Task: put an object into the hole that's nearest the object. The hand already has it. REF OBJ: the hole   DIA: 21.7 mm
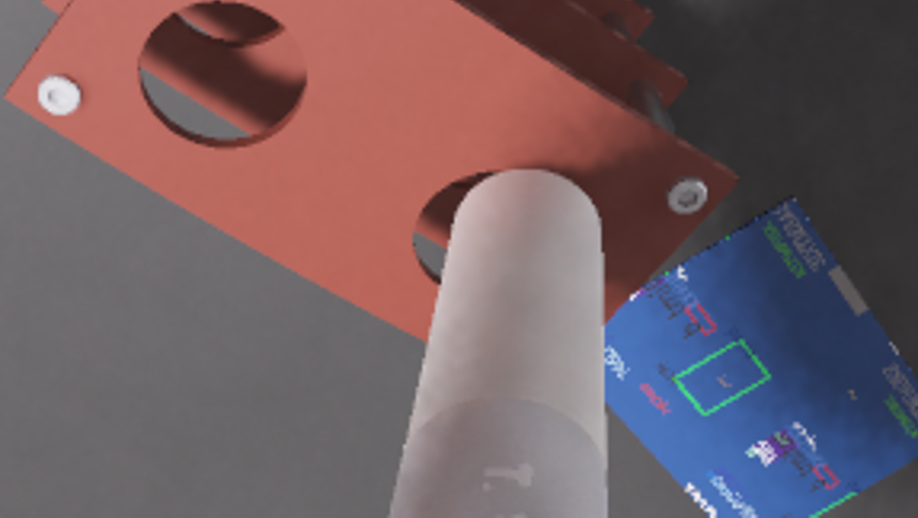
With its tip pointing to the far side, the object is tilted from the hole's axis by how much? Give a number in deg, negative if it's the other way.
+11.5
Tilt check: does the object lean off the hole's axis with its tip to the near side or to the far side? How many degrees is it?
11.5° to the far side
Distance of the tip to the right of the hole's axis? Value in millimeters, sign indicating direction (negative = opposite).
+4.8
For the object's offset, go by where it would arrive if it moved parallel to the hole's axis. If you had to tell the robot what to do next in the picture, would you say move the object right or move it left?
I'd say move it left.
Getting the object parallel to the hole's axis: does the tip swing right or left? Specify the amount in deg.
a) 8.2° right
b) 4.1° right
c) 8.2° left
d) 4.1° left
c
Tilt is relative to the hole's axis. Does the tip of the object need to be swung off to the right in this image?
No.
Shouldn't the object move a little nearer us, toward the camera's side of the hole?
No
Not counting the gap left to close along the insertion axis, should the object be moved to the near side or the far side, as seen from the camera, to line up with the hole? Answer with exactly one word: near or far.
far
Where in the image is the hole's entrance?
(492, 236)
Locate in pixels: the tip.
(527, 232)
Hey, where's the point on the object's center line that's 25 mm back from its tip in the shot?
(519, 319)
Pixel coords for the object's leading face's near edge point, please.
(515, 173)
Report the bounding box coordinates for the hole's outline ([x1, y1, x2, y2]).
[413, 171, 570, 298]
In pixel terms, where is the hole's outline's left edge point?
(414, 253)
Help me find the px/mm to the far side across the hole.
5.8
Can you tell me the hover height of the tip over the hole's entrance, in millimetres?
2.3
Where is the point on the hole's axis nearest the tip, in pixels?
(494, 246)
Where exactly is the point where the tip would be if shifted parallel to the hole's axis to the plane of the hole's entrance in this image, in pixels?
(524, 223)
